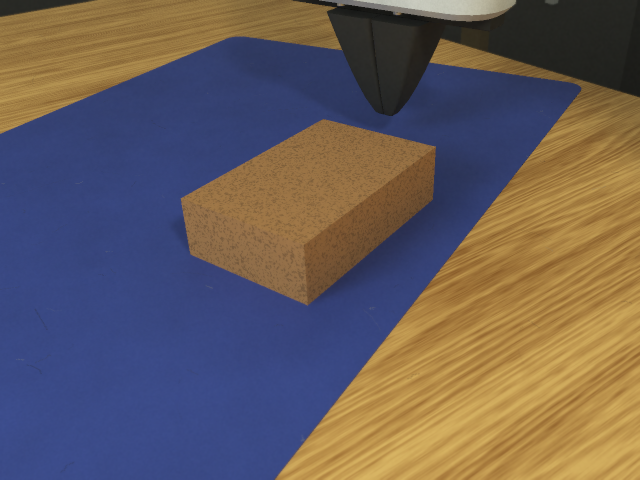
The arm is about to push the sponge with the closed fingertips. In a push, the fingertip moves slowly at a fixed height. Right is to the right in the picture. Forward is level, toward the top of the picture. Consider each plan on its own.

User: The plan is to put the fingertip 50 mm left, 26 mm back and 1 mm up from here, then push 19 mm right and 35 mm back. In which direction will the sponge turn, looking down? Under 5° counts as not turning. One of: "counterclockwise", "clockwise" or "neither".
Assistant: clockwise

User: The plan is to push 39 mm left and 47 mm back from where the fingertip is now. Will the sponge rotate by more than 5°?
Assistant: Yes

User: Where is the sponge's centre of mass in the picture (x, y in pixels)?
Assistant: (316, 199)

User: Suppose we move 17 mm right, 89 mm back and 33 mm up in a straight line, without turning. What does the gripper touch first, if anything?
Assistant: Nothing

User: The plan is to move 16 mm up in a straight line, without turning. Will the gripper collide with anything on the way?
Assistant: No.

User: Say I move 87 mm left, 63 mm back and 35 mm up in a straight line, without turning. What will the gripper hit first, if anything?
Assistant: Nothing

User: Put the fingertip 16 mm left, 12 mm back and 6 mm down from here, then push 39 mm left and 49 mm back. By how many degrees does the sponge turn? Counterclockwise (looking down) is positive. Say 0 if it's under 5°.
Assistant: 18

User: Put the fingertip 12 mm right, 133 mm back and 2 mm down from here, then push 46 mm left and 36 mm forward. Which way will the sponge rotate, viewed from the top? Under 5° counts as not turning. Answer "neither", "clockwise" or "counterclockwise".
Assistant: neither

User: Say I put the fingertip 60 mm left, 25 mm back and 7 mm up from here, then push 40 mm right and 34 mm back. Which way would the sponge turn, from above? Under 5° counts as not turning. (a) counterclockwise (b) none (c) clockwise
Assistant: c
